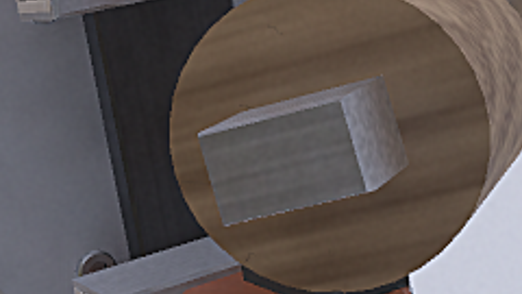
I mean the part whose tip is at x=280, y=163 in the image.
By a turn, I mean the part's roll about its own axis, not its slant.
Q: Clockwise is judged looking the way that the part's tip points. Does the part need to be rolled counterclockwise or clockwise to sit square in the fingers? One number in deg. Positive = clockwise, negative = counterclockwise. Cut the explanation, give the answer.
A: -6

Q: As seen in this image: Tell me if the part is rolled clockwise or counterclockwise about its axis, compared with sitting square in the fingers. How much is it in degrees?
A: counterclockwise, 6°

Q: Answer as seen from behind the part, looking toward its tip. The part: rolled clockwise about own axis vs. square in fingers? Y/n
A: yes

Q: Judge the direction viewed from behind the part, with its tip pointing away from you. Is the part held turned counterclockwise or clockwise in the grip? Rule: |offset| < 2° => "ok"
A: clockwise
